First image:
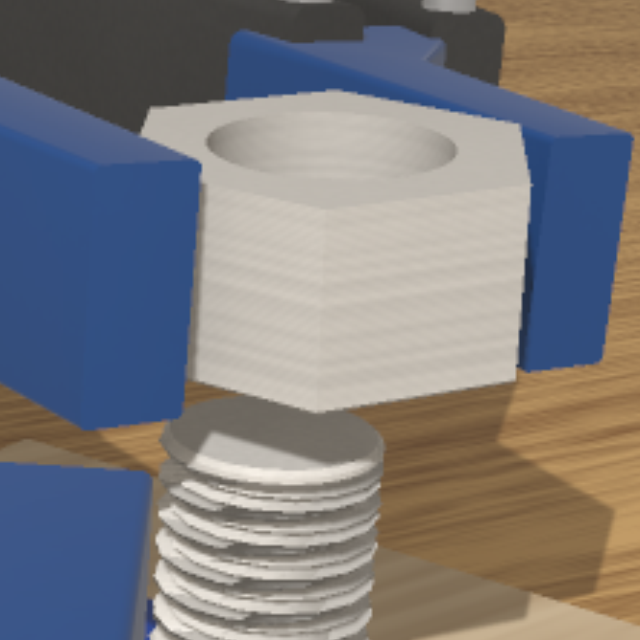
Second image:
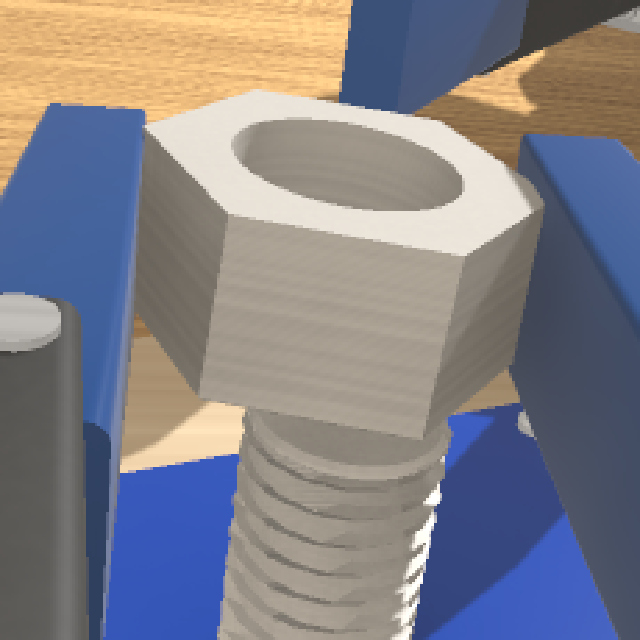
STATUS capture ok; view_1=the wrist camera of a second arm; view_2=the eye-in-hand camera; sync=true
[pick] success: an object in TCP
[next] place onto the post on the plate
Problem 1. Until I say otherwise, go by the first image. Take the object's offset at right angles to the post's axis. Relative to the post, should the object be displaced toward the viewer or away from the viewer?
Toward the viewer
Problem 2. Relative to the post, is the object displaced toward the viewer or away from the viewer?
Away from the viewer
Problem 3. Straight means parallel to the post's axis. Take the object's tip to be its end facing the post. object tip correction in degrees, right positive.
-2
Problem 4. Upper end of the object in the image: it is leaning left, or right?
left
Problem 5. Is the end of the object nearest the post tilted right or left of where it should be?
right
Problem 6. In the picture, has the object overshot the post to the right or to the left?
It has overshot to the right.
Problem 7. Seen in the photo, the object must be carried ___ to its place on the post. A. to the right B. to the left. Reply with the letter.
B
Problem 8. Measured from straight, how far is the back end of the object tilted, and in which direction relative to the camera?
2°, toward the camera
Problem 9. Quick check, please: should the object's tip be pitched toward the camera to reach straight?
Yes
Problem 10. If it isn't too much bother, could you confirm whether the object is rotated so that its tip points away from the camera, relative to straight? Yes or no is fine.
Yes
